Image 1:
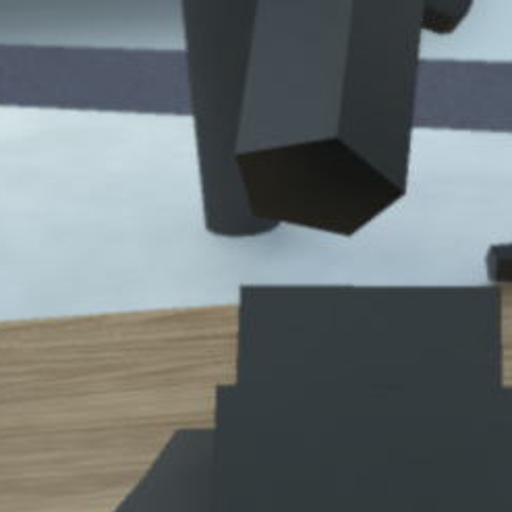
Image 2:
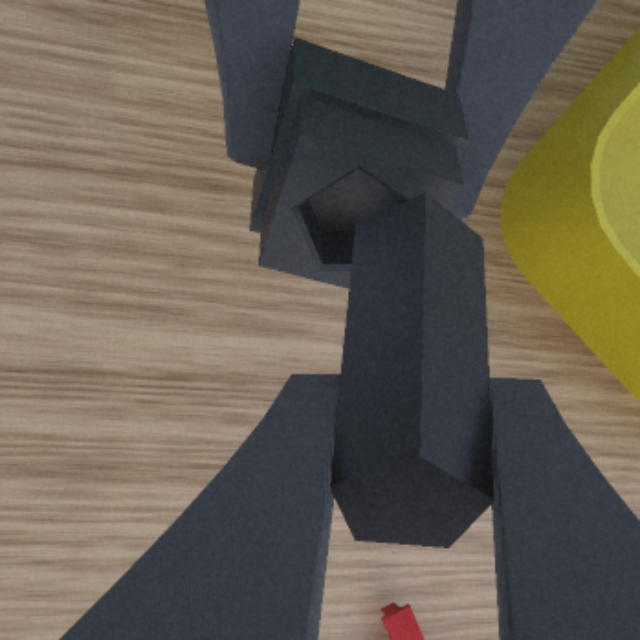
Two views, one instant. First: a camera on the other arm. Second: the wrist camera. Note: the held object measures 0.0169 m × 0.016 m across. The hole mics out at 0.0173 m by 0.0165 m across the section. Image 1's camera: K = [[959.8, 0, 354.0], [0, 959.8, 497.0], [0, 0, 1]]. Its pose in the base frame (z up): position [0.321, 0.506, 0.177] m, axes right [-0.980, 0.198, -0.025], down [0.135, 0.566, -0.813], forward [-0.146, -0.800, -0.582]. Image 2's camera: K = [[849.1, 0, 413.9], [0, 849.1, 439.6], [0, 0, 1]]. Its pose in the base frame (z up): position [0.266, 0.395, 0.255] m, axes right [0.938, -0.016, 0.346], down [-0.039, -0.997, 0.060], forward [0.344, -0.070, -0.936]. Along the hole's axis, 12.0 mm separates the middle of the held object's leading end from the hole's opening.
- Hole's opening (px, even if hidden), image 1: (370, 332)
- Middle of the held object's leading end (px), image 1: (316, 189)
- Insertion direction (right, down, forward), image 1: [-0.01, 0.98, -0.21]
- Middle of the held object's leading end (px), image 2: (417, 247)
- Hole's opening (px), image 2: (357, 226)
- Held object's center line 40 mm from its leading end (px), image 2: (410, 493)
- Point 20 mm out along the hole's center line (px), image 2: (363, 318)
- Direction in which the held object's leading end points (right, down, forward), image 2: [0.02, -0.78, 0.62]
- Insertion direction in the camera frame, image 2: [-0.08, -0.76, 0.64]
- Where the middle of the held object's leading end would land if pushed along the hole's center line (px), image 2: (410, 196)
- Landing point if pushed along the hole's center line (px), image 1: (313, 303)
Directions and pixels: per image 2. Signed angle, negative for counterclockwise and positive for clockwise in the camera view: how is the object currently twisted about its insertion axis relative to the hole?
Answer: 2.9°
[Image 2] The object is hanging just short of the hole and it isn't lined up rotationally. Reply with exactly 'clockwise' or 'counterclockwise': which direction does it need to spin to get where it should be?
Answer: counterclockwise
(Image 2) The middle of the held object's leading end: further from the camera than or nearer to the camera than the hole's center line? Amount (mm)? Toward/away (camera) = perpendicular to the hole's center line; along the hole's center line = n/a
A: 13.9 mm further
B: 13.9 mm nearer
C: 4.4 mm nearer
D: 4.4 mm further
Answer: C
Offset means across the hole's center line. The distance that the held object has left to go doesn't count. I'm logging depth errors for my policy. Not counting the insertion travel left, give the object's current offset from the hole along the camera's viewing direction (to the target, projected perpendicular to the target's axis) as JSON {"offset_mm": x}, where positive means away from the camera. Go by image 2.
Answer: {"offset_mm": -4.4}
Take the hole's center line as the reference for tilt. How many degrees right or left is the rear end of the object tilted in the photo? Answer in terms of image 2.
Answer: 5.8° left.
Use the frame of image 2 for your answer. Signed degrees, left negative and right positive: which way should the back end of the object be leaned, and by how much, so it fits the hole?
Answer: +5.8°
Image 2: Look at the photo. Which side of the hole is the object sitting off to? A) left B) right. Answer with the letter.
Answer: B
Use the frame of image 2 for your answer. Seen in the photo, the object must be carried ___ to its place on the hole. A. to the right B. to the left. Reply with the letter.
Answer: B
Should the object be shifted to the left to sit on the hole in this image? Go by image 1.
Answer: No
